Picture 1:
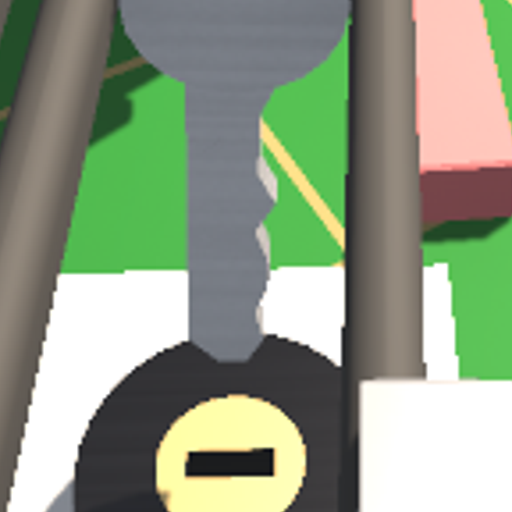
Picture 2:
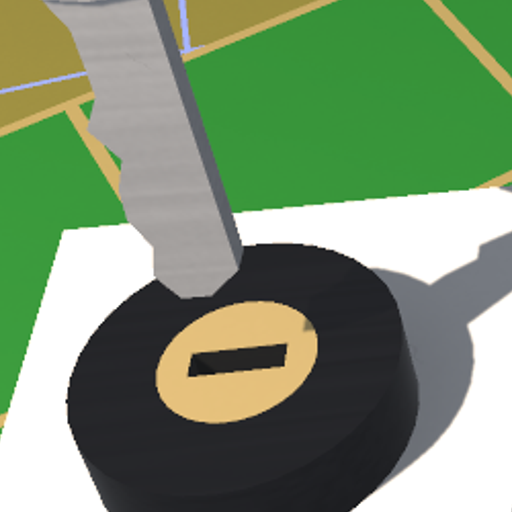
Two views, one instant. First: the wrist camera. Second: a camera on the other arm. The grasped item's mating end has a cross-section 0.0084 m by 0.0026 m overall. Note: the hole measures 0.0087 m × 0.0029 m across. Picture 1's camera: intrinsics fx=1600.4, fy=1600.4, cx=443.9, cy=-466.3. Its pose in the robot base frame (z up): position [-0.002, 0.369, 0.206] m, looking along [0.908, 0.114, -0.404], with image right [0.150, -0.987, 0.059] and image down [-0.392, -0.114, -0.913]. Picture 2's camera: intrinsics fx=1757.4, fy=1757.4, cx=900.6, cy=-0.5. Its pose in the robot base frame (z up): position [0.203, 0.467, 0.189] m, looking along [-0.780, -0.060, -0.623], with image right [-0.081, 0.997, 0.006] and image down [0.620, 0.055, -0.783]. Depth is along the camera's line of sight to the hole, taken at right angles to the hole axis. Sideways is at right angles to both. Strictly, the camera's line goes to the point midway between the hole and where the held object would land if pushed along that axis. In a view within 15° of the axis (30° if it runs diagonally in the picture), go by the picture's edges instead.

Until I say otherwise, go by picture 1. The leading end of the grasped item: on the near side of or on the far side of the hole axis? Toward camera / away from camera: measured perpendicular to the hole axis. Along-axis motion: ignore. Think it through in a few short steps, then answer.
Picture 1: leading end at [233, 349], hole at [230, 463]
Picture 2: leading end at [199, 285], hole at [237, 360]
Let g be the gap along the axis, d the offset away from picture 1's camera, and s the offset to the right in picture 1
s ≈ 0.2 mm
In picture 1 it looks 9.4 mm out along the axis: 0.59 g + 0.81 d = 9.4
In picture 2 it looks 7.3 mm out along the axis: 0.69 g - 0.68 d + 0.24 s = 7.3
Solving: g = 12.8 mm, d = 2.3 mm
So: far side

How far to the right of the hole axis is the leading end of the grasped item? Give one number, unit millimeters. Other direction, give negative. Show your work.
Leading end at [233, 349], hole at [230, 463]
Gap along the axis ≈ 12.8 mm
Pushed straight in, it lands at [232, 441]
Its miss has a component of 1.9 px right
Scale that way ≈ 10.31 px/mm
Offset = 1.9 / 10.31 = 0.2 mm
So: +0.2
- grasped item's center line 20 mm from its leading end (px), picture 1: [234, 192]
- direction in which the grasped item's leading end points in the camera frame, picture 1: [-0.06, 0.91, 0.40]
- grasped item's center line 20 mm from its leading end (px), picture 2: [139, 117]
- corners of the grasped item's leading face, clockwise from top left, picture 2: [187, 276], [217, 273], [211, 295], [181, 298]
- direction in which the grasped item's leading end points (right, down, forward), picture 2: [-0.01, 0.78, 0.62]
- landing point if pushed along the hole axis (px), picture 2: [233, 380]

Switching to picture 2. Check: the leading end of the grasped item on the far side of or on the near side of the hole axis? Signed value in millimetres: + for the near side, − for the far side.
+2.2

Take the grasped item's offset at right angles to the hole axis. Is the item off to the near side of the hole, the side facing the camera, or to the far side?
near
